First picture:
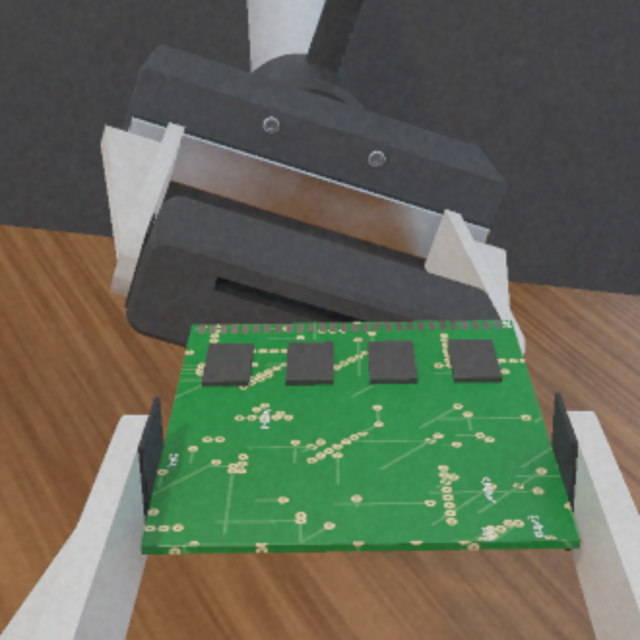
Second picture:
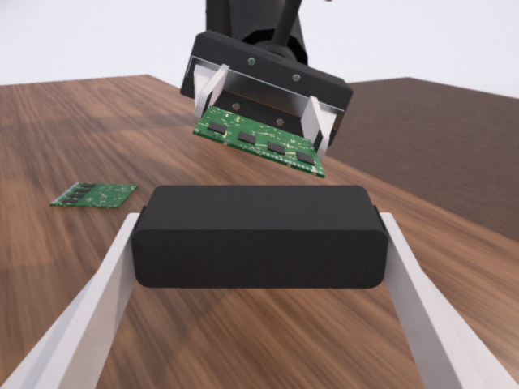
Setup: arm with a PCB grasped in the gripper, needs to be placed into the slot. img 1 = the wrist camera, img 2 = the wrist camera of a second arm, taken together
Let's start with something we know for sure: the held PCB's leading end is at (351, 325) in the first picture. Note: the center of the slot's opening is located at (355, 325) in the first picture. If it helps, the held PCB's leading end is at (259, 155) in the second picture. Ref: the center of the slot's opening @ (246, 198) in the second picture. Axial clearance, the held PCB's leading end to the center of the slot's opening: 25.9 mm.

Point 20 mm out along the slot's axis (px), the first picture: (360, 359)
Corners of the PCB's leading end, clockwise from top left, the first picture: (197, 324), (506, 319), (506, 327), (197, 332)
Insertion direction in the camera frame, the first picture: [-0.03, -0.34, 0.94]
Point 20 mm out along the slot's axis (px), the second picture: (247, 177)
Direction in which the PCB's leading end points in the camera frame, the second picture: [-0.01, 0.32, -0.95]
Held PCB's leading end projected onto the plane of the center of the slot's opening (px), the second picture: (259, 179)
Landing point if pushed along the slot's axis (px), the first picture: (344, 283)
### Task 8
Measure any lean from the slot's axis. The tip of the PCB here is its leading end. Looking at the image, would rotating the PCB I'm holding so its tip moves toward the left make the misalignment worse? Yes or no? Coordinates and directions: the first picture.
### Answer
No
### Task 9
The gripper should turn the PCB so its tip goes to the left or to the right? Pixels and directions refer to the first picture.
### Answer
So the tip goes to the left.
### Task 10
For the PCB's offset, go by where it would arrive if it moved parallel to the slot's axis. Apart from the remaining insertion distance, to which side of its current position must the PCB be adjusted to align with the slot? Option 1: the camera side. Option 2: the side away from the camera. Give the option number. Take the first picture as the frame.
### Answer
2
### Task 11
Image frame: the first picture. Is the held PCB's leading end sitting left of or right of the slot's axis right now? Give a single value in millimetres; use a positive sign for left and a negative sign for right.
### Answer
0.7
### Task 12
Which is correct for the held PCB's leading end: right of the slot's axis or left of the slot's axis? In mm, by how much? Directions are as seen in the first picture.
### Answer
Left, 0.7 mm
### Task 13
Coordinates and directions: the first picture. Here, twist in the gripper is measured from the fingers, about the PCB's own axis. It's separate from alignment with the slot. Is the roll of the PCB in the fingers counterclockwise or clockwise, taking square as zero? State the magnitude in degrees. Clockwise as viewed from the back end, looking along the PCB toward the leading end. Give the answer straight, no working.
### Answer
0°
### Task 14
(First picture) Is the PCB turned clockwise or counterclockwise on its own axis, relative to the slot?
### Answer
Counterclockwise
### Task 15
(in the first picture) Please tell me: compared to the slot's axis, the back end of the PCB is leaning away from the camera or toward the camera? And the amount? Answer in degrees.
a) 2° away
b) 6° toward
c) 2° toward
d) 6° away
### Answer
d
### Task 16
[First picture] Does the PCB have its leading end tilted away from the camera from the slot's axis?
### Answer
No
